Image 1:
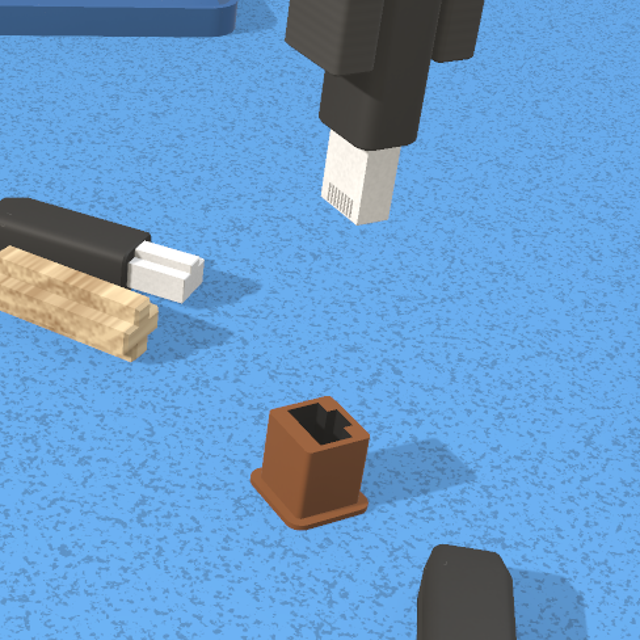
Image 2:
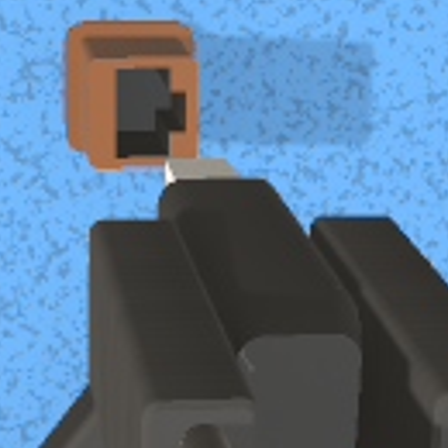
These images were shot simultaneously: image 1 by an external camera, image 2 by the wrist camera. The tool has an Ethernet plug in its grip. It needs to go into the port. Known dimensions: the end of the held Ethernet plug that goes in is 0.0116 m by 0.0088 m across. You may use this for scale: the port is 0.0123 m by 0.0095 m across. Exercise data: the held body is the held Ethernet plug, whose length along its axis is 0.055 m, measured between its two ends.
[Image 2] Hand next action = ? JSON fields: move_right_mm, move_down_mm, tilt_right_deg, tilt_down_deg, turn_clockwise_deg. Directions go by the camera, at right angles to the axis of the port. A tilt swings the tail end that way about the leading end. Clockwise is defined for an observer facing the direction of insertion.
{"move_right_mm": 0.0, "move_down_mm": 0.0, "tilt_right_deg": 0, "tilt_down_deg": 0, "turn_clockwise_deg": 0}
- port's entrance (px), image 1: (319, 423)
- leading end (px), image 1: (353, 208)
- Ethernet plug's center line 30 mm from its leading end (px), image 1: (379, 47)
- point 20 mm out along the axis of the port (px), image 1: (333, 336)
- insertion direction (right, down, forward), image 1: [-0.07, 0.84, 0.53]
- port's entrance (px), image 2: (142, 112)
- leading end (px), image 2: (194, 210)
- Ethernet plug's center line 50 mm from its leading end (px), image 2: (284, 386)
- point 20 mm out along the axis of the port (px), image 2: (162, 149)
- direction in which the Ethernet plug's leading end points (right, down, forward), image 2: [0.01, -0.35, 0.94]
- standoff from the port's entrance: 47 mm
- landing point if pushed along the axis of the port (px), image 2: (143, 113)
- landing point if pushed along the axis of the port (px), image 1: (319, 423)
